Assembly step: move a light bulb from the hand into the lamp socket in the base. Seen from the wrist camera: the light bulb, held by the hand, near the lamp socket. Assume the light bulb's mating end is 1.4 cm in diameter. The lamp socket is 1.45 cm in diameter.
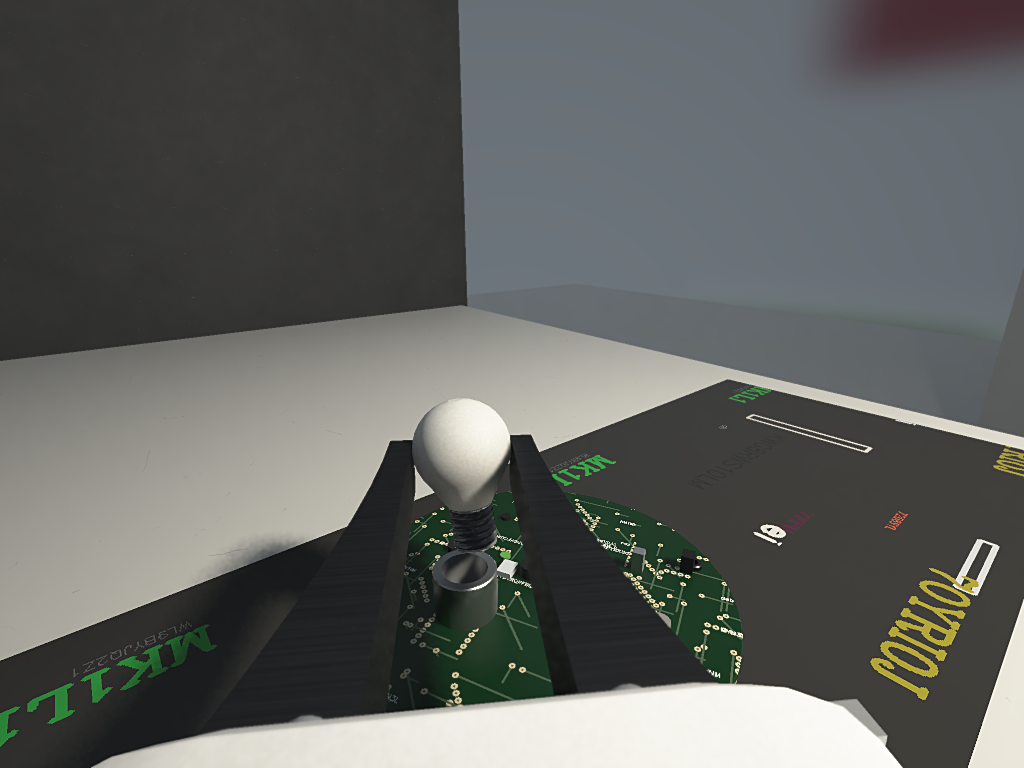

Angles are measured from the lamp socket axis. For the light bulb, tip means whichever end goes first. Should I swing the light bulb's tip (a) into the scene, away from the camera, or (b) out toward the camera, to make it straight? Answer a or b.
a
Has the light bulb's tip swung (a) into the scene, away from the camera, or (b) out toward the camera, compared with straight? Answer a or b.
b
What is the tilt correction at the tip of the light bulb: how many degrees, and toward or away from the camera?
8° away from the camera
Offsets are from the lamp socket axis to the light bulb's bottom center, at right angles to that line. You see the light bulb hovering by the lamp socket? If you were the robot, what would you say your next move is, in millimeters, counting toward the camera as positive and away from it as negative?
+2.5 mm
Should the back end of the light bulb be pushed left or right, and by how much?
Right, 6°
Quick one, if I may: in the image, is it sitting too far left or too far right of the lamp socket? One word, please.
right
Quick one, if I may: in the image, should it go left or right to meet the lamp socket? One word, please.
left
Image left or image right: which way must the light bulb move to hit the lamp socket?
Image left
